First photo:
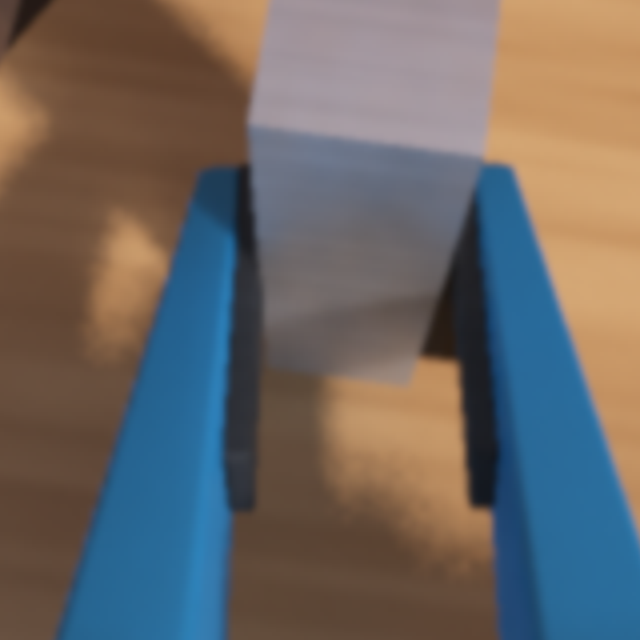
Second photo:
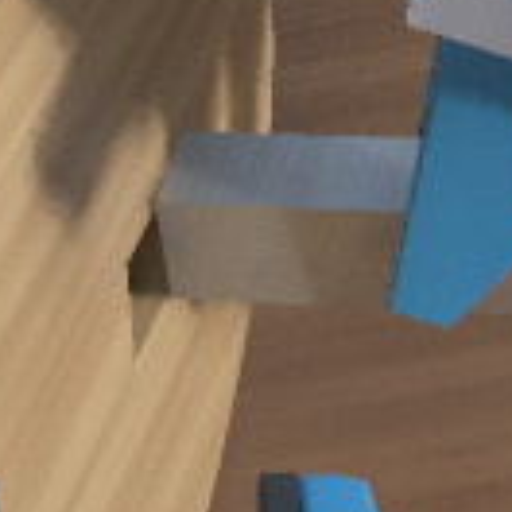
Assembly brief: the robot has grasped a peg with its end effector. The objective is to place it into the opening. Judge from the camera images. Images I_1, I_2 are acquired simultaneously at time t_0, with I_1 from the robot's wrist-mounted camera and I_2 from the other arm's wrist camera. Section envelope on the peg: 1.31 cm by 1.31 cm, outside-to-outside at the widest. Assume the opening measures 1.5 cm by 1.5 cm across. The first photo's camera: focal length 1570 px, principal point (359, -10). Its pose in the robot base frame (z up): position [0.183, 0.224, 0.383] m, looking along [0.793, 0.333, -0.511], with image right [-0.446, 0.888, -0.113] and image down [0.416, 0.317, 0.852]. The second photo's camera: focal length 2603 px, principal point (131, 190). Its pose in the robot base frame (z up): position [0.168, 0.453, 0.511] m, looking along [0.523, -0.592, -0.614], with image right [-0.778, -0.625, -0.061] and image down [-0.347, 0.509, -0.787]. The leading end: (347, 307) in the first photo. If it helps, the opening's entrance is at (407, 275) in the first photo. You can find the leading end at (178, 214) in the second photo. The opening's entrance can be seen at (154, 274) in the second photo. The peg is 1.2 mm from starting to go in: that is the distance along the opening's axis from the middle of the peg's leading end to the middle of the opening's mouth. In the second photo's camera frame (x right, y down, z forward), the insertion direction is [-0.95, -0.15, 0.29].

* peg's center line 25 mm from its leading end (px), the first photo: (356, 231)
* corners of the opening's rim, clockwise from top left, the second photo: (172, 180), (178, 284), (137, 369), (128, 264)
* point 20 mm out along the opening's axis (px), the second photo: (330, 304)
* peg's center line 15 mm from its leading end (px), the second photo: (310, 219)
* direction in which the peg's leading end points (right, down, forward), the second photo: [-0.95, -0.03, 0.30]
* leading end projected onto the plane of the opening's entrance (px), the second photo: (167, 212)
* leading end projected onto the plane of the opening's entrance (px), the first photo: (346, 311)
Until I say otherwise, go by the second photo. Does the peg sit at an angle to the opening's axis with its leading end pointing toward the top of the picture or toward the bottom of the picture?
down
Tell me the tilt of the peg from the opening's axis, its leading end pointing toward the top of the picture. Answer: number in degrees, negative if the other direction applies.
-6.6
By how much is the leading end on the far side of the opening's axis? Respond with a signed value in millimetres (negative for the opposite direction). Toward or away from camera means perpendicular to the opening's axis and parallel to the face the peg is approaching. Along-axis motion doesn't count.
1.1
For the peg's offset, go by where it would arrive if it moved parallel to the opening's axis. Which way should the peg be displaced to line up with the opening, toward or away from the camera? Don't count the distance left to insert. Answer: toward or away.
toward
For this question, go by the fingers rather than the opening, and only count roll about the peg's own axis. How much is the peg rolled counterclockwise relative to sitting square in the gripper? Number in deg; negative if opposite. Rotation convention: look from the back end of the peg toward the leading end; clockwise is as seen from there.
-8.4
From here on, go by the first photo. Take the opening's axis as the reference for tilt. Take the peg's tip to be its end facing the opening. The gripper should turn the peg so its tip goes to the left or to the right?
So the tip goes to the left.
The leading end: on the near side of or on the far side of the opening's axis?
near side
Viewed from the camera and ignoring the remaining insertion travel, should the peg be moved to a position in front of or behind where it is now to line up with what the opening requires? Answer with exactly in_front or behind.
behind
